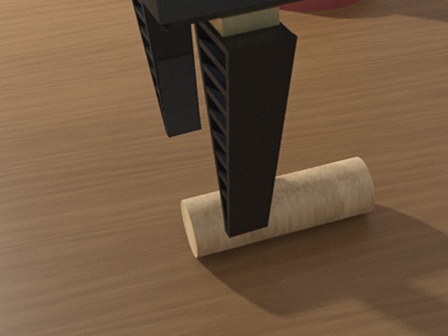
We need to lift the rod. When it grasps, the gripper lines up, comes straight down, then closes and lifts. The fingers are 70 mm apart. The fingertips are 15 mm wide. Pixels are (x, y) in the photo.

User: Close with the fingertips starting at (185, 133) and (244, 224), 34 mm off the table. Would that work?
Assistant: No.
